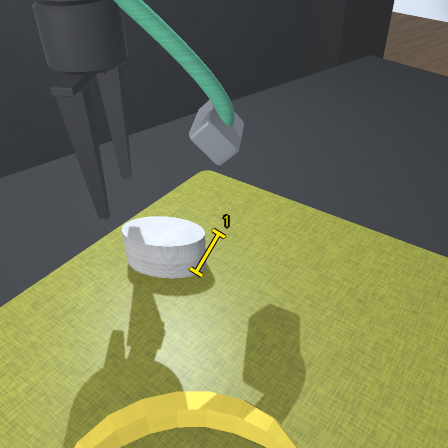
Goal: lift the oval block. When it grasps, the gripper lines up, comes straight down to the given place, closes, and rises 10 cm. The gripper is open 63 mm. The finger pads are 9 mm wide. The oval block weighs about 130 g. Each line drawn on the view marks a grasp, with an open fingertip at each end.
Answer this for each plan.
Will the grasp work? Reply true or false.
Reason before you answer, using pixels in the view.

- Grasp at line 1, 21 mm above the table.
Open fingertips: [196, 271] and [218, 233]
Way in: clear.
The fingers overlap it by 22 mm from their tips.
They only catch its edge, so the first finger pushes it aside.
Answer: false
